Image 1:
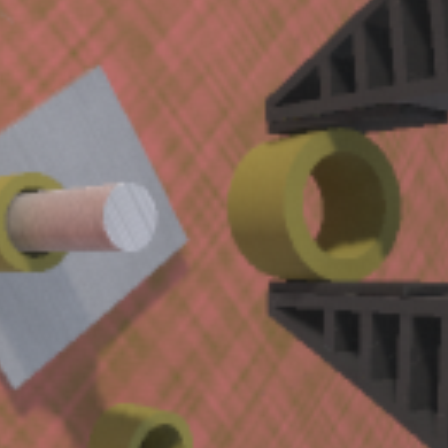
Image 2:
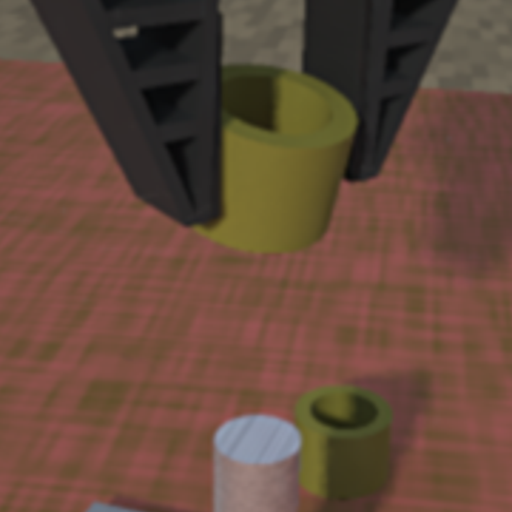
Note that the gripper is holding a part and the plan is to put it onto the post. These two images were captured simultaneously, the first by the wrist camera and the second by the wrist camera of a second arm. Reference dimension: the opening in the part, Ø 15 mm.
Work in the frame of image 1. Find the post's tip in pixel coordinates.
[130, 217]

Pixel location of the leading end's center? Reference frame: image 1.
[284, 208]

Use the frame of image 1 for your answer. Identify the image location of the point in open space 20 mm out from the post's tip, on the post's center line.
[205, 213]

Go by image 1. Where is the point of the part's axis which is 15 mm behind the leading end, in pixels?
[341, 205]

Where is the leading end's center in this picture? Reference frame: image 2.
[252, 207]

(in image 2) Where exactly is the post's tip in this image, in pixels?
[258, 438]

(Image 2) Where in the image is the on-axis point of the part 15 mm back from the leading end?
[273, 110]

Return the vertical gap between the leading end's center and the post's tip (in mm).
36.0 mm

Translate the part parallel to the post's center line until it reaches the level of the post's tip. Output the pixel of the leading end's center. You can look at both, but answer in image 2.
[248, 432]

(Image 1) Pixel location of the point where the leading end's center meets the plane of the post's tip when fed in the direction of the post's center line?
[139, 216]

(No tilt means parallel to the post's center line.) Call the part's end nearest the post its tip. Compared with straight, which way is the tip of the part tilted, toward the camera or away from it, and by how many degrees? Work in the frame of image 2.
Away from the camera, 11°

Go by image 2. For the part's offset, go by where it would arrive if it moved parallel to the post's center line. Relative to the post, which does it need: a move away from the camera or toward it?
toward

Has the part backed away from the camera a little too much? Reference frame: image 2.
Yes

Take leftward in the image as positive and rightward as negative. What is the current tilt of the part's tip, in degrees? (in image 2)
9°
